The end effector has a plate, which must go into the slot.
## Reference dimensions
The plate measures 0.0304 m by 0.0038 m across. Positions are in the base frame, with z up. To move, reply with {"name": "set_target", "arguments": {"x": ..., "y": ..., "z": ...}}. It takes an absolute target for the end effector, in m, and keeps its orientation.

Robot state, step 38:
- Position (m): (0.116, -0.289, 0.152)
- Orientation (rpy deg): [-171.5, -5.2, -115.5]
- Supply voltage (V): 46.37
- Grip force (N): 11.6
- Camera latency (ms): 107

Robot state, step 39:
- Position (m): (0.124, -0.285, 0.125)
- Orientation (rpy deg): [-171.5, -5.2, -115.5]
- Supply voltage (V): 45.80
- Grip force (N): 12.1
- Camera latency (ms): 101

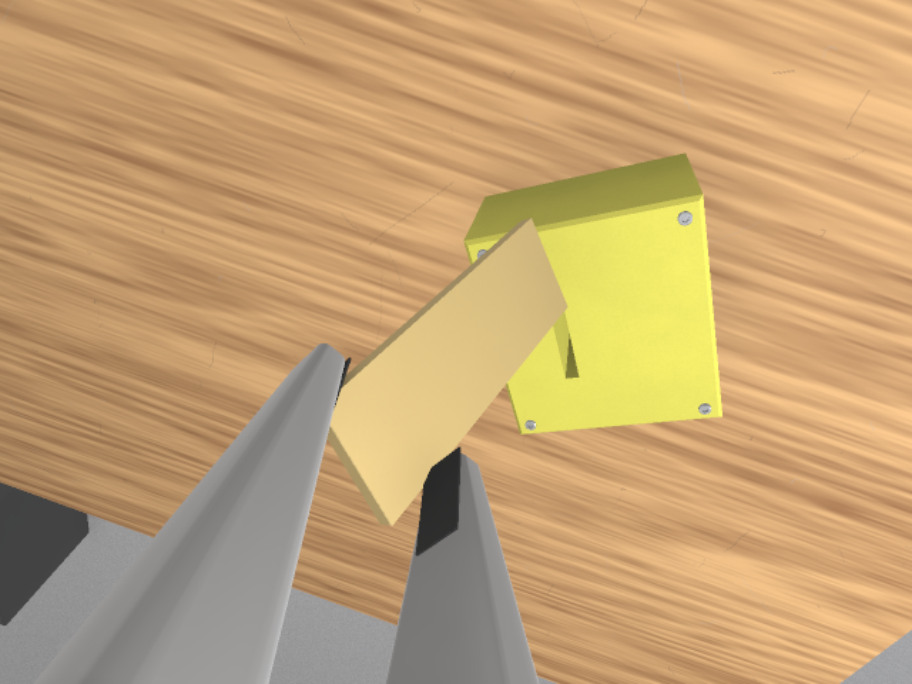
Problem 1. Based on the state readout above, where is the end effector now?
(0.124, -0.285, 0.125)
